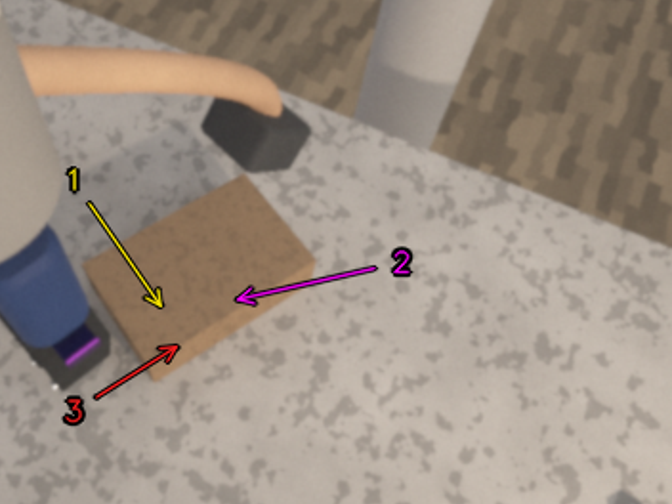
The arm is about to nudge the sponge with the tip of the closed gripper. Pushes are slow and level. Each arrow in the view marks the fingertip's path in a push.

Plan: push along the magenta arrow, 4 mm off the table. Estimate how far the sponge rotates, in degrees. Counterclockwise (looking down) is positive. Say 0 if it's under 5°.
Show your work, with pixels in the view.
The push goes from (374, 268) to (238, 299).
In the view, it goes mostly left.
The center of mass is at (201, 274). Projected to the push's height, it's at (201, 282).
The push's line passes below the center of mass.
Pushing left, below the center of mass, turns it clockwise.
Answer: -13
